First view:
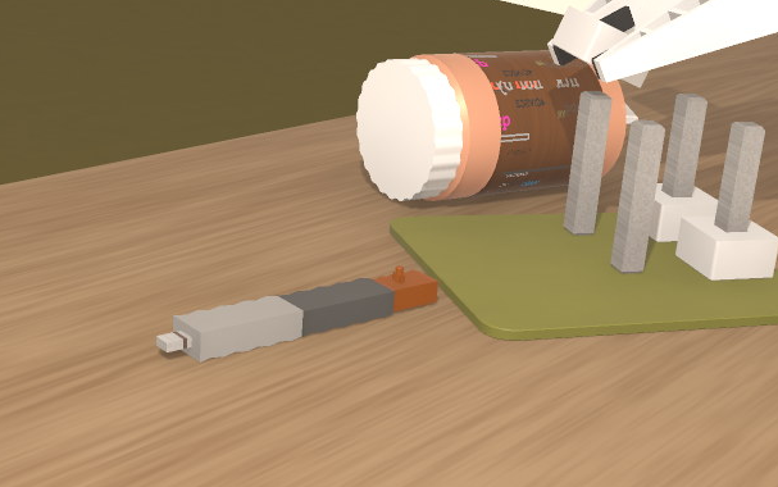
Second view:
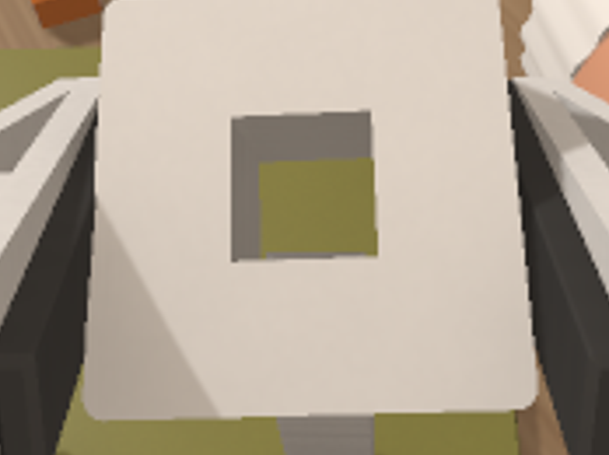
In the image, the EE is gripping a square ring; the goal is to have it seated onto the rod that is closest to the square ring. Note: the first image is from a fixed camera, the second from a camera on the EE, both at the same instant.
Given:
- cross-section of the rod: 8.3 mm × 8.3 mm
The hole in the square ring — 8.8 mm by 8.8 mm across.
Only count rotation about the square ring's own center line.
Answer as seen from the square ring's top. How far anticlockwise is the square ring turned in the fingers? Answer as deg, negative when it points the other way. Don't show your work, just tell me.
1
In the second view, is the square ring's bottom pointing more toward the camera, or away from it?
away
